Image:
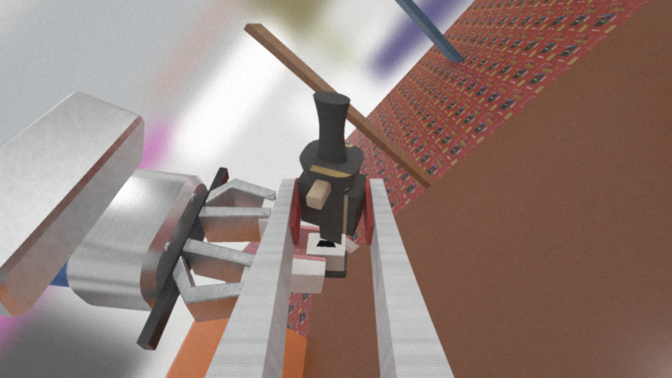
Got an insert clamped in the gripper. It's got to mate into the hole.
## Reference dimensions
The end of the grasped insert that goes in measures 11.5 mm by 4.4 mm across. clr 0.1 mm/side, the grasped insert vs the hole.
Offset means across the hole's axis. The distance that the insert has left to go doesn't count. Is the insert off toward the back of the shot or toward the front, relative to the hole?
Toward the front
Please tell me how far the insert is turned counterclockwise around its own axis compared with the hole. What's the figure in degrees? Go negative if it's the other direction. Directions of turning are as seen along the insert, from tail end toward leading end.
-17
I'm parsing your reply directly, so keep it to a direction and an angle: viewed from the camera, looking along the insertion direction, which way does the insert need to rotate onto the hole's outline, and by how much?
counterclockwise 17°
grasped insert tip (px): (332, 238)
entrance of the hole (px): (326, 243)
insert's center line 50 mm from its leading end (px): (331, 163)
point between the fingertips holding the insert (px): (332, 188)
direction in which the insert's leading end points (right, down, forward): [-0.01, 0.69, 0.73]
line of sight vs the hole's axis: 33°
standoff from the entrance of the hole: 23 mm
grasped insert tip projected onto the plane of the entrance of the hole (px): (332, 261)
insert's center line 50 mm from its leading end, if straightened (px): (331, 163)
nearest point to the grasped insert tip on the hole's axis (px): (325, 219)
